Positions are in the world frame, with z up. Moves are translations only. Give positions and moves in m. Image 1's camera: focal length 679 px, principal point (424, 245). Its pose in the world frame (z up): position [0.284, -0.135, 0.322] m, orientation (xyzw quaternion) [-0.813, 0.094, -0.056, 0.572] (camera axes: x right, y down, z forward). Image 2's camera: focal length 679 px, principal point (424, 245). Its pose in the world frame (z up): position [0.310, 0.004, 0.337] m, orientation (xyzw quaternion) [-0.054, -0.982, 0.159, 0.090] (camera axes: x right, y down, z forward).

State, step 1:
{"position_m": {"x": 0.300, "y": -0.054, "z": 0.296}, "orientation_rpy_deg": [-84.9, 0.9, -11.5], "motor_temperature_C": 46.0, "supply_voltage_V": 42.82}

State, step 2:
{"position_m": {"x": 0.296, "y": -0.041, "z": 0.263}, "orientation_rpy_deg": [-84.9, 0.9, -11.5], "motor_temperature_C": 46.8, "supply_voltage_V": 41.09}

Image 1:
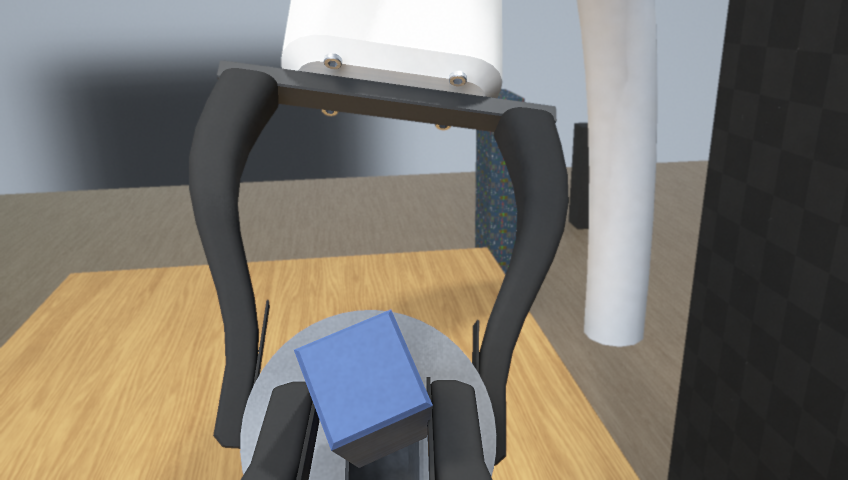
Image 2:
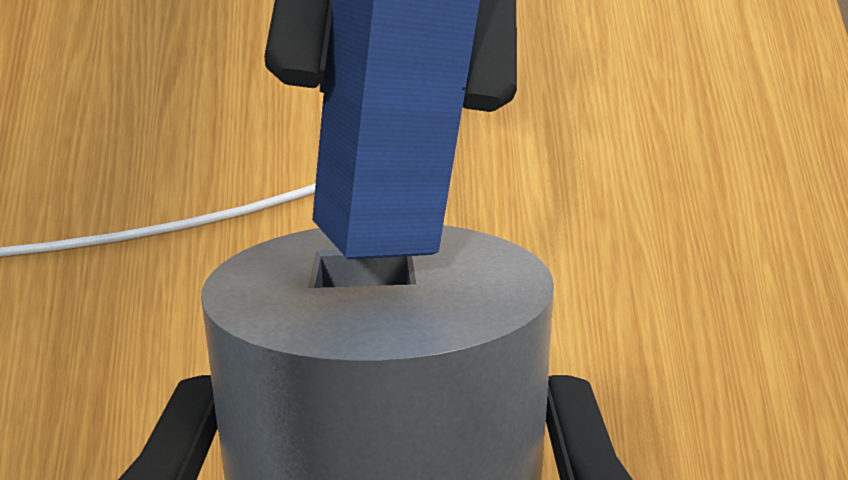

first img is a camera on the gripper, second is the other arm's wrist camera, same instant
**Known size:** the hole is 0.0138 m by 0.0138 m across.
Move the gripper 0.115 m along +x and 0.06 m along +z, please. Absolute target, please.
{"x": 0.411, "y": -0.041, "z": 0.323}
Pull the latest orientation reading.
[-84.9, 0.9, -11.5]
